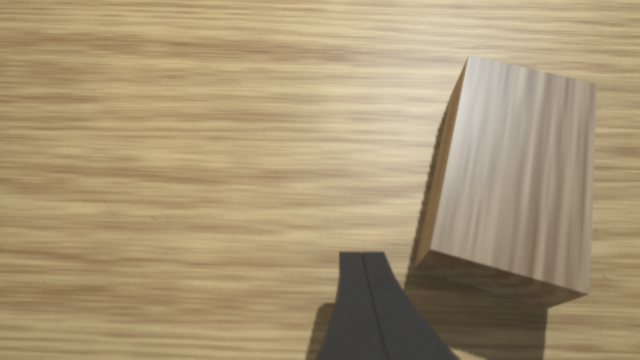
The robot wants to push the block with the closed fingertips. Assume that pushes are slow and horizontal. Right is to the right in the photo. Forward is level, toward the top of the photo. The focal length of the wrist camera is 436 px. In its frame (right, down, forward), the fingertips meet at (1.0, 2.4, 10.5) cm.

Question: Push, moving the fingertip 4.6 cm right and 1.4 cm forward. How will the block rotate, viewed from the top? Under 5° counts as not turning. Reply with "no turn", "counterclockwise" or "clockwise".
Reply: counterclockwise

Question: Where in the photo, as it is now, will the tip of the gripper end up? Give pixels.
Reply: (536, 221)

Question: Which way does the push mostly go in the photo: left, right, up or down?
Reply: right

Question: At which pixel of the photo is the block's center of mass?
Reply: (506, 175)
